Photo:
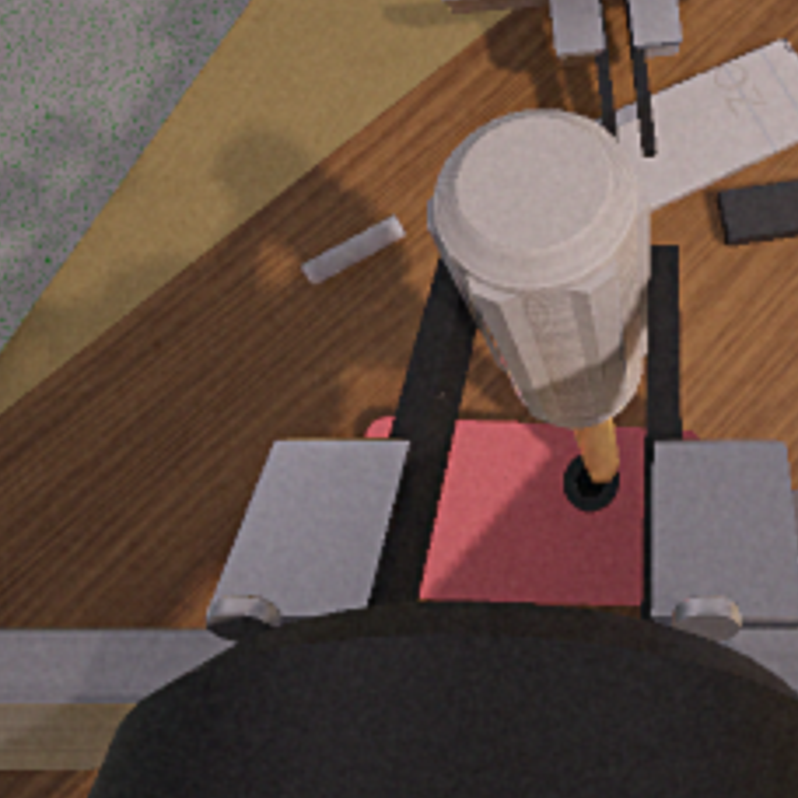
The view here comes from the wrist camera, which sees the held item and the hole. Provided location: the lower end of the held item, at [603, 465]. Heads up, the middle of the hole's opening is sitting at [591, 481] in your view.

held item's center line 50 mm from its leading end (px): [590, 416]
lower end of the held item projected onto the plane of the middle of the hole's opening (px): [603, 471]
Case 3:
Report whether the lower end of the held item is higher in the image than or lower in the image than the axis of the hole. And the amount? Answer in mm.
higher, 2 mm
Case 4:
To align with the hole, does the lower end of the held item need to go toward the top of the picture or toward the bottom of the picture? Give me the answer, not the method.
down
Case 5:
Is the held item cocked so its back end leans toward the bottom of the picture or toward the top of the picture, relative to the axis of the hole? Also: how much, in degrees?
up, 6 deg
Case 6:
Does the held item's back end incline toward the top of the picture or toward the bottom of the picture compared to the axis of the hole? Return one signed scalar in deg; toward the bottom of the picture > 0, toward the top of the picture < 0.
-6
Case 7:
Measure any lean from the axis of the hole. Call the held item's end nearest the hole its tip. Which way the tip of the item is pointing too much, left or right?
It points too much to the right.
